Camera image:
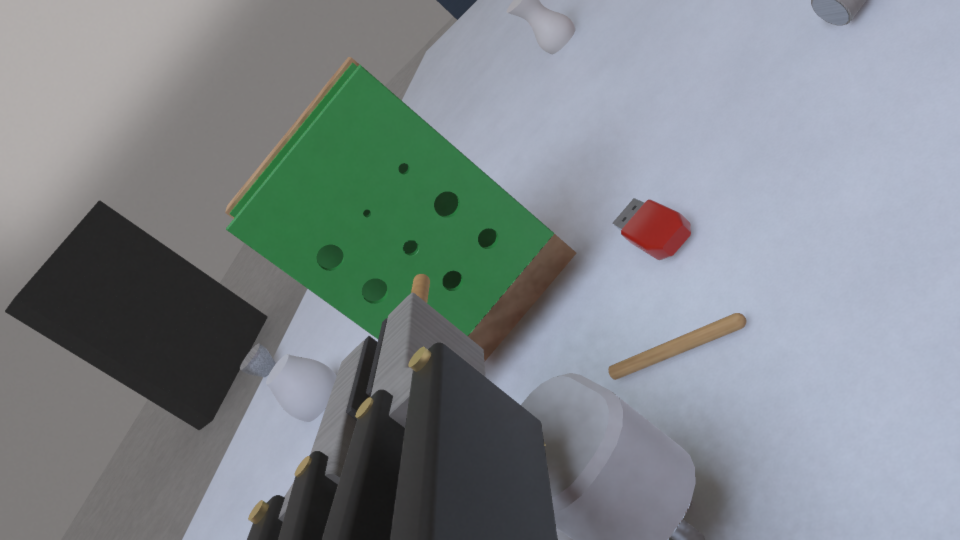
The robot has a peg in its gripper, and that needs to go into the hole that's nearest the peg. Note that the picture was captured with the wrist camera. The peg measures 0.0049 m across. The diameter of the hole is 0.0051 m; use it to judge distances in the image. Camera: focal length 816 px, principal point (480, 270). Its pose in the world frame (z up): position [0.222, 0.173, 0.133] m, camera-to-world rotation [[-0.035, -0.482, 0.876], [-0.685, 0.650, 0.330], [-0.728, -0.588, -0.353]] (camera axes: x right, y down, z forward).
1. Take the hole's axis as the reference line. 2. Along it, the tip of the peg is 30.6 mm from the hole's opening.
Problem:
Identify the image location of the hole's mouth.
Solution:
(410, 248)
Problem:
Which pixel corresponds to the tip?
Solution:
(421, 280)
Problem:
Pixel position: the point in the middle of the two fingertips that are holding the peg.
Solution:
(412, 356)
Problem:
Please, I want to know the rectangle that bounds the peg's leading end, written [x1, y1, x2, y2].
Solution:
[414, 274, 428, 286]
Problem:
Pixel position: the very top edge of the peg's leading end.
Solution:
(421, 274)
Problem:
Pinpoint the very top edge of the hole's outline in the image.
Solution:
(410, 240)
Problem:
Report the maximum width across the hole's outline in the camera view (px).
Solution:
16
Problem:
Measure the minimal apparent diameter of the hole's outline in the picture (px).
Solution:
15
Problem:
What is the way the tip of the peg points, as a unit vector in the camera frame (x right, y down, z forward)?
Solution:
[0.00, -0.42, 0.91]
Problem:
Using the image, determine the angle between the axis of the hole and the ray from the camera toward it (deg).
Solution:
17
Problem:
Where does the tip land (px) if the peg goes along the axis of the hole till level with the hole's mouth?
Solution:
(405, 255)
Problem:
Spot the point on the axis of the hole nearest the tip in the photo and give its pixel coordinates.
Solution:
(427, 272)
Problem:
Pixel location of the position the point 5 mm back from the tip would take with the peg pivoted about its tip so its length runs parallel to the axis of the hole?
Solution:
(424, 285)
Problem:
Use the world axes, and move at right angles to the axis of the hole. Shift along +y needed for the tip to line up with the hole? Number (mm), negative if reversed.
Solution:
-2.7
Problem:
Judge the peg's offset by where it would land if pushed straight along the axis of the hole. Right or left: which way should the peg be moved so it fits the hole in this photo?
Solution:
right
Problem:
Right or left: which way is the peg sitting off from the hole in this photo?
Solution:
left
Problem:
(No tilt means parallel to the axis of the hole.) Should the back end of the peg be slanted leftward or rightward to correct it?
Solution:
It should be slanted rightward.
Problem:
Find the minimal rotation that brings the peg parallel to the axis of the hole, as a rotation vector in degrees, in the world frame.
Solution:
[1, -4, 16]
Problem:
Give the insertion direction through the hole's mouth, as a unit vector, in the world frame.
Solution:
[0.95, 0.30, 0.00]
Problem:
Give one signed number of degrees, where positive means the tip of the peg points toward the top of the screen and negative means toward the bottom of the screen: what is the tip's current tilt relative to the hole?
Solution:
9
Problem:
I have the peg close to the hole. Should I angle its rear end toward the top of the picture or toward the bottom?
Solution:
Top
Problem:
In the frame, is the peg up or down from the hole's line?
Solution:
It's down from the line in the frame.
